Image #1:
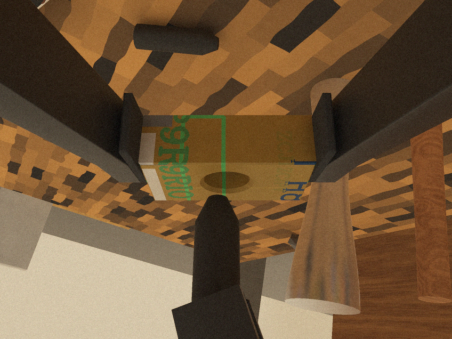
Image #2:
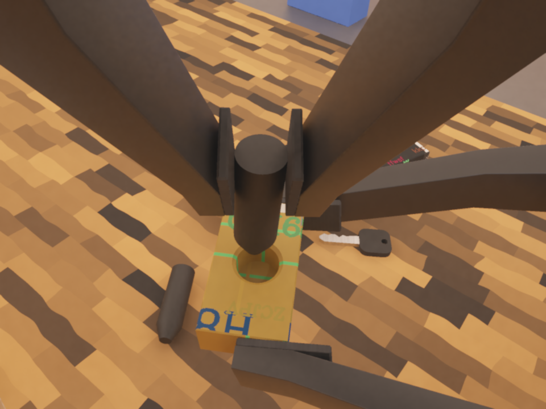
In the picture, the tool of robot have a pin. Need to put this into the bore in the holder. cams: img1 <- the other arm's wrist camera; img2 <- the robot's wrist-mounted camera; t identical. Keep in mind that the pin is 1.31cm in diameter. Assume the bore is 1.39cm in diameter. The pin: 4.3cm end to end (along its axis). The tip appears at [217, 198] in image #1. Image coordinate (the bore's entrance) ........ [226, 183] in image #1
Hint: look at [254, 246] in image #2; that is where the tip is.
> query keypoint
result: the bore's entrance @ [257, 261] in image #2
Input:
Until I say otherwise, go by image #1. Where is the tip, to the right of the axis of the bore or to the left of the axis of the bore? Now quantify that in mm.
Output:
2.7 mm left

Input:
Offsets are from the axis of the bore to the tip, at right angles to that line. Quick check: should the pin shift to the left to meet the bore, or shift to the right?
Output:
It should shift to the right.

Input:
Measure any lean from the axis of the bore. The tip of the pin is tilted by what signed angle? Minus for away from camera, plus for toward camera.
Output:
-2.5°

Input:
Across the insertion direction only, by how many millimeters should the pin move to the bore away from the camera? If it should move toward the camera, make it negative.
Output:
-1.5 mm

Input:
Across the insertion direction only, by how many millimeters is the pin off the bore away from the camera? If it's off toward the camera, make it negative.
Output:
+1.5 mm
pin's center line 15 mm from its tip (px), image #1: [216, 247]
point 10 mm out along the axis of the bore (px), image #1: [226, 214]
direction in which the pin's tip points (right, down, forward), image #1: [0.00, -0.88, 0.48]
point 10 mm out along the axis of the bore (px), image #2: [257, 245]
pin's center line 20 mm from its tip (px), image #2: [257, 209]
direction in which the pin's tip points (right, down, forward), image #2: [-0.07, 0.59, 0.80]
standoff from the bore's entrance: 4.5 mm
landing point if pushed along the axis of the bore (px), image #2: [254, 253]
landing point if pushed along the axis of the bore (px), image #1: [217, 185]

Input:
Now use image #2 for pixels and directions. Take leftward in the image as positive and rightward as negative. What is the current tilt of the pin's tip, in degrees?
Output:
2.5°

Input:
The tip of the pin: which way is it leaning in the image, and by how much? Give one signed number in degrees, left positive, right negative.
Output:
2.5°
